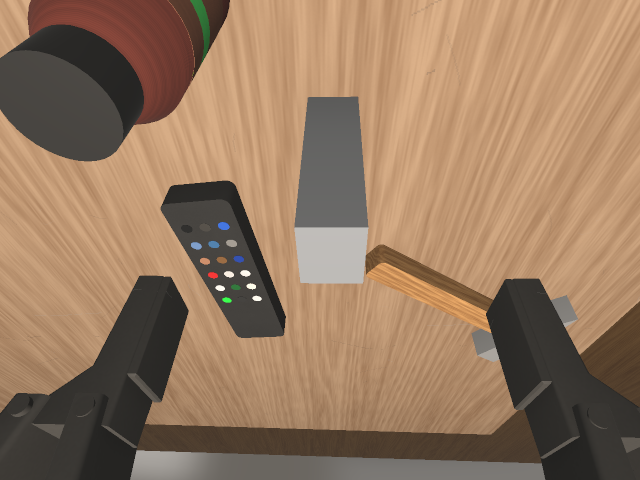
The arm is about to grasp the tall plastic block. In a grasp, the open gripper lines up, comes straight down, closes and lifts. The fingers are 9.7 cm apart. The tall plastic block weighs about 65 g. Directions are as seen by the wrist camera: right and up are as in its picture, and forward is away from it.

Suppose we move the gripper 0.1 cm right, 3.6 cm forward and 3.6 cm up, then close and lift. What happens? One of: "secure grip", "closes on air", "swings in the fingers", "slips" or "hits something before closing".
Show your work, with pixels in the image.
Open fingertips: (216, 193) and (456, 192)
Their height above the table: 6.2 cm
Way in: clear.
The fingers overlap it by 2.8 cm from their tips.
Width at the pads: 2.4 cm
Once gripped, the pads press on it head-on.
Weight: about 65 g
Center of mass: (332, 180), 1.0 cm horizontally from the middle of where it's gripped
The pads can hold that.
Answer: secure grip

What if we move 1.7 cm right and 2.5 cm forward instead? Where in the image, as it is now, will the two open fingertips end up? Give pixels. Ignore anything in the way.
(249, 284) and (508, 286)

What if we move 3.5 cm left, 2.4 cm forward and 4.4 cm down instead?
(112, 401) and (369, 407)

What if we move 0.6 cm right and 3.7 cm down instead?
(201, 410) and (515, 417)
